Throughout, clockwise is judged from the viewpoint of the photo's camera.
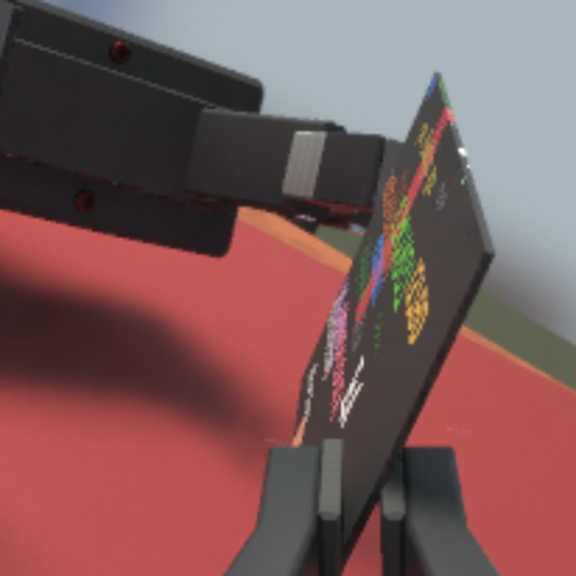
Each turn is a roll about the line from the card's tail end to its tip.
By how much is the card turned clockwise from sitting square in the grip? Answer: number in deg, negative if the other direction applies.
22.5
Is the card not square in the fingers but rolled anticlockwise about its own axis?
No
